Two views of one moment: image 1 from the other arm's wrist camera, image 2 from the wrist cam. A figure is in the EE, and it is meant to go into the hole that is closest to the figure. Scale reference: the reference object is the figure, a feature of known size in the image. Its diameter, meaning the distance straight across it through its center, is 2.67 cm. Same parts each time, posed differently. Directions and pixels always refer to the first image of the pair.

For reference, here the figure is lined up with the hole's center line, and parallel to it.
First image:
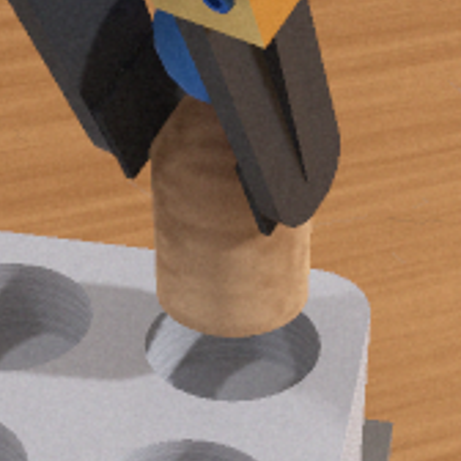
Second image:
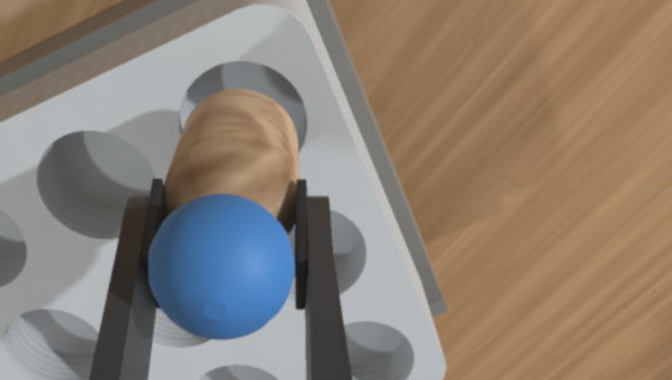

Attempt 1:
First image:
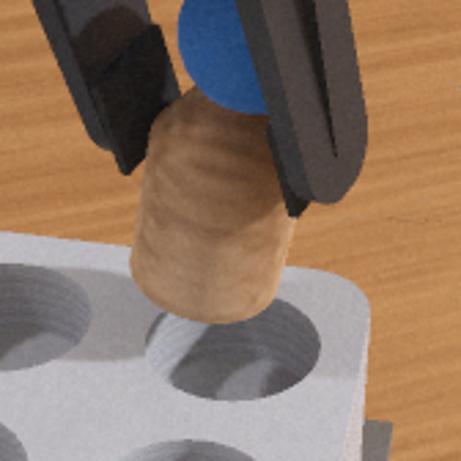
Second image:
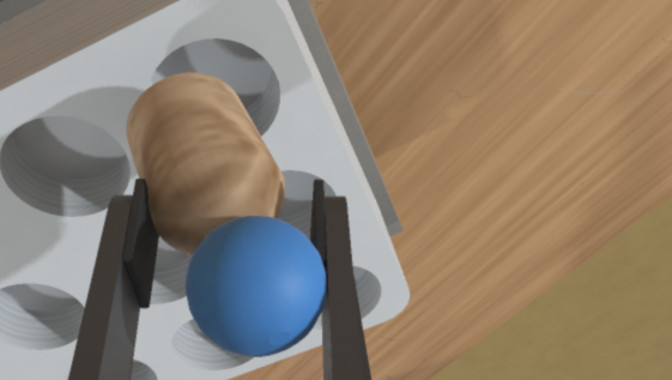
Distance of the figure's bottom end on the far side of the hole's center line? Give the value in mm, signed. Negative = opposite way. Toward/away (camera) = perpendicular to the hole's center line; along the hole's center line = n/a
5
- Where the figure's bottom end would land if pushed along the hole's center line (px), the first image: (205, 325)
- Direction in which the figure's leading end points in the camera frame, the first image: [-0.24, 0.64, 0.73]
